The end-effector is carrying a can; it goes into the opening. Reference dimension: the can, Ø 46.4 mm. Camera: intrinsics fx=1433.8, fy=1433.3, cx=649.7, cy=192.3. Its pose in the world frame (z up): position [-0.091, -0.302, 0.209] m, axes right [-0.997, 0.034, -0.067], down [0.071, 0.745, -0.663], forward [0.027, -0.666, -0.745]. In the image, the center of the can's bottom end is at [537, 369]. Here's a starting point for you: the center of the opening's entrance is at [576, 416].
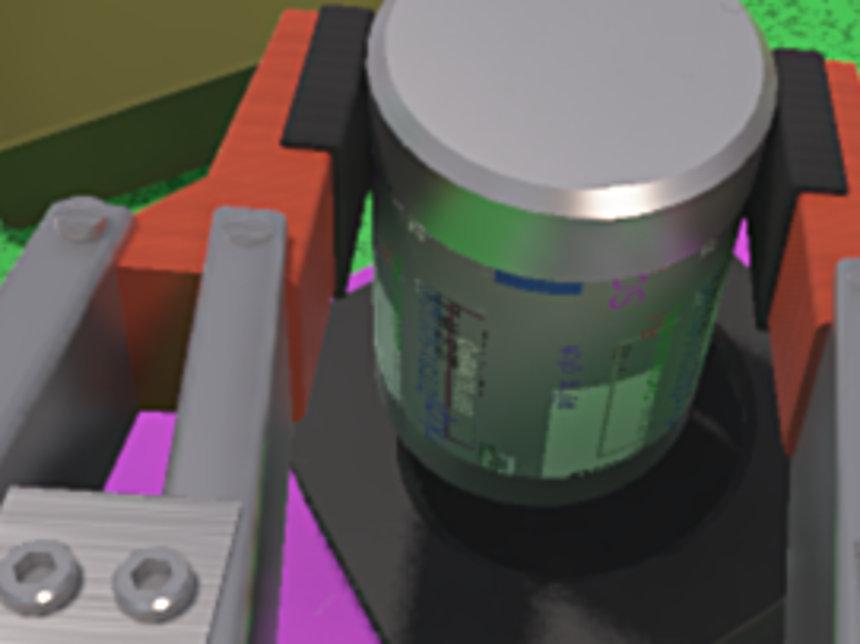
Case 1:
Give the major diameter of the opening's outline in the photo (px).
336 px
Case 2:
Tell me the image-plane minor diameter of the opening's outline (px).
282 px
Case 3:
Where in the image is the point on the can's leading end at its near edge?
[560, 498]
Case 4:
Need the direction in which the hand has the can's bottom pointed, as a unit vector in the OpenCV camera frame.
[-0.13, 0.64, 0.75]
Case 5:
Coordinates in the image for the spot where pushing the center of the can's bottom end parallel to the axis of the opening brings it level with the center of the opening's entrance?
[540, 386]
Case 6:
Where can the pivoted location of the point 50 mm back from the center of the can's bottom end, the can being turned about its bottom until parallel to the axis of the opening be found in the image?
[484, 133]
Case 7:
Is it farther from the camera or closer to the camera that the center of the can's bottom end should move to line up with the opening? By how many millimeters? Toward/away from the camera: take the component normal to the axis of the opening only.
closer, 6.6 mm
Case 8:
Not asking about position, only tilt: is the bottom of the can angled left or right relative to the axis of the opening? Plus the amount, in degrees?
left, 11 deg
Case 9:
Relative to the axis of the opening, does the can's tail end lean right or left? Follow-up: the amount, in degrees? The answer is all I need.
right, 11 deg
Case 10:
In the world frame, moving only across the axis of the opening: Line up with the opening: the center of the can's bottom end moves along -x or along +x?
-x
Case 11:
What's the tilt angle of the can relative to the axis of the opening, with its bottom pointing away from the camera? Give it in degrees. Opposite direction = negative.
+4
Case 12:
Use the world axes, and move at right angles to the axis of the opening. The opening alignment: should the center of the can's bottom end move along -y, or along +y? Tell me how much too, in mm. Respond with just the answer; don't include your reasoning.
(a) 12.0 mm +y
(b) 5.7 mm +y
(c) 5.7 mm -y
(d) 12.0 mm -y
b
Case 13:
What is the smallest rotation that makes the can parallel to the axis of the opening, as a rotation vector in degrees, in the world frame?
[2, 11, 0]
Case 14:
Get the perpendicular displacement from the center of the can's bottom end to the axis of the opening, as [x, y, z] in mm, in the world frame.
[-5.3, 5.7, 0.0]
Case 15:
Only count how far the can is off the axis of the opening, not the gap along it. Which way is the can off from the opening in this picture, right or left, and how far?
Left, 4.2 mm
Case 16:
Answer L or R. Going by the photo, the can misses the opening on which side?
L
